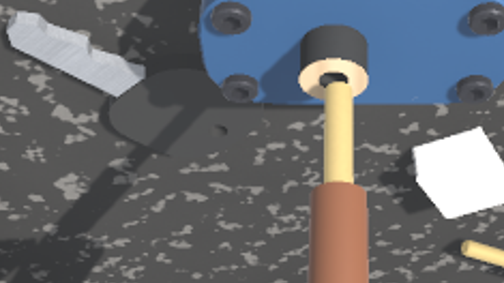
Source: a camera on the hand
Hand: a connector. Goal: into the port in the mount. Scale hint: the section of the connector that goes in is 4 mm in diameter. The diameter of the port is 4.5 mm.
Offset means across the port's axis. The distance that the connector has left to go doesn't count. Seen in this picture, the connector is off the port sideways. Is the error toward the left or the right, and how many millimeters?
Toward the right, 1 mm

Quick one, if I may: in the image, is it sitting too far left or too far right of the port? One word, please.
right

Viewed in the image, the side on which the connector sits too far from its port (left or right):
Right
